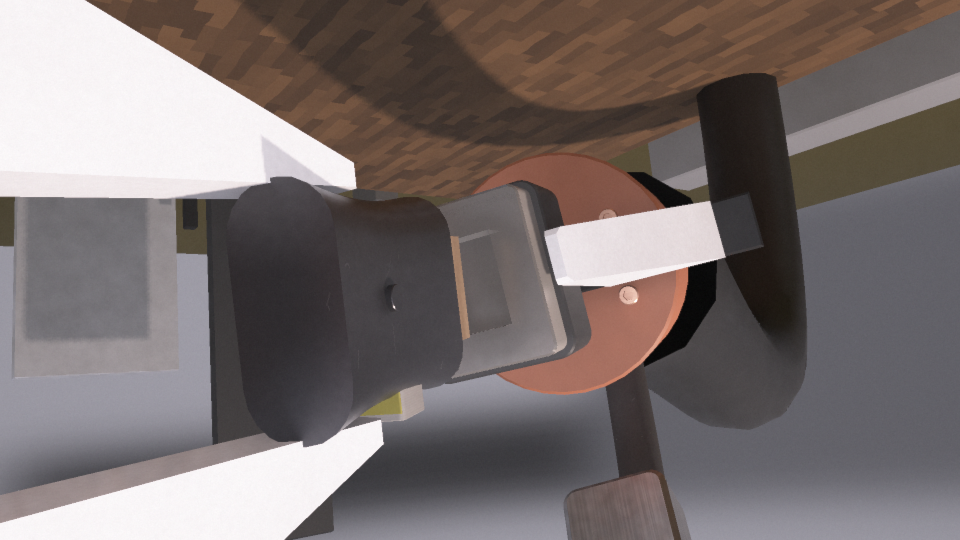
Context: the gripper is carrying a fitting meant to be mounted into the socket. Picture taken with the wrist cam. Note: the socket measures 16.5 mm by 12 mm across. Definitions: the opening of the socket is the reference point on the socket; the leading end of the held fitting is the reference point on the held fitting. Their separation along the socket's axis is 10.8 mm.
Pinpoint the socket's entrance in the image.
(467, 285)
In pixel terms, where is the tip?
(432, 290)
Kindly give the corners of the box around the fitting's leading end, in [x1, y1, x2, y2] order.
[396, 239, 469, 340]
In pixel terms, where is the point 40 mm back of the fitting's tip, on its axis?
(291, 311)
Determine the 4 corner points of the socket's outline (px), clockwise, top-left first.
(425, 248), (488, 229), (512, 324), (447, 340)
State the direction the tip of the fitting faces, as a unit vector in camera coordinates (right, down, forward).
[0.32, -0.03, 0.95]
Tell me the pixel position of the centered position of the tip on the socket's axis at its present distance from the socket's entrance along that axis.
(444, 287)
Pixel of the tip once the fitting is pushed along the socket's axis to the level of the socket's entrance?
(456, 288)
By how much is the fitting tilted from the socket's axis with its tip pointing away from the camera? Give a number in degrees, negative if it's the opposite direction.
0
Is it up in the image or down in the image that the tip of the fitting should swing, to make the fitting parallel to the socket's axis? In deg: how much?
down, 1 degree
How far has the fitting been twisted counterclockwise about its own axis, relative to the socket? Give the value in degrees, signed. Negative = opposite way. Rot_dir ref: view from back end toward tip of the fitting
-8
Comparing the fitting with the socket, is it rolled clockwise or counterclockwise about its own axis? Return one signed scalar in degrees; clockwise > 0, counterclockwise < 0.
+8
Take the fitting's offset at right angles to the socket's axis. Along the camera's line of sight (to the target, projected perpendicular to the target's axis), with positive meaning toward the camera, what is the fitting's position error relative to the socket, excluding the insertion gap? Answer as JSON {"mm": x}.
{"mm": -2.1}
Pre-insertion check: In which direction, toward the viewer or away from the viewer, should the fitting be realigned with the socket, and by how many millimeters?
Toward the viewer, 2.1 mm
